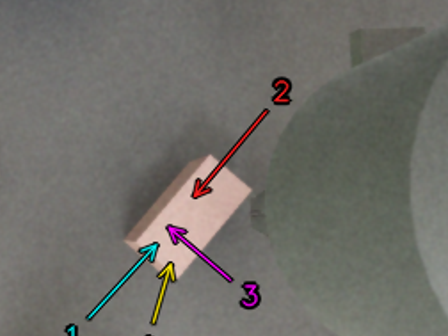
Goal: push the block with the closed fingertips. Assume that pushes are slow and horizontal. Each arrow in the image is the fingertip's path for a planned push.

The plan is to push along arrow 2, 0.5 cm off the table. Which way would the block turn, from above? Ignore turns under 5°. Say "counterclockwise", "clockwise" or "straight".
straight
